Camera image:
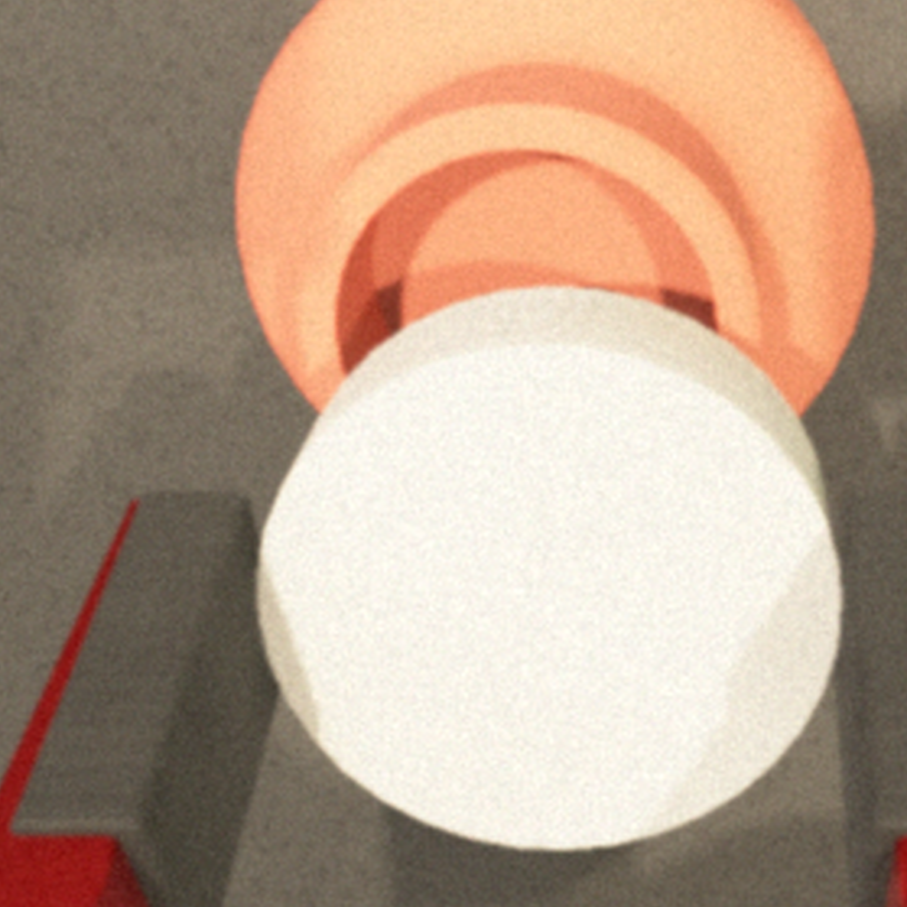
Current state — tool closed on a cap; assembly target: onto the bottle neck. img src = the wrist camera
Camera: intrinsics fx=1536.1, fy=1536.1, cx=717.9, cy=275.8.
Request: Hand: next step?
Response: Move the cap 8 mm left and 17 mm closer to the camera. Then push it straight on.
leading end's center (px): x=563, y=534
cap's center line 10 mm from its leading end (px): x=555, y=586
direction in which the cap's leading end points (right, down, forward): [-0.01, -0.34, 0.94]
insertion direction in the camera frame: [-0.01, -0.34, 0.94]
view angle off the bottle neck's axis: 23.1°
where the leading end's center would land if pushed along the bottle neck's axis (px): x=570, y=492
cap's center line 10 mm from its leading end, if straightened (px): x=554, y=586
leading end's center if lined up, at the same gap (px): x=516, y=369
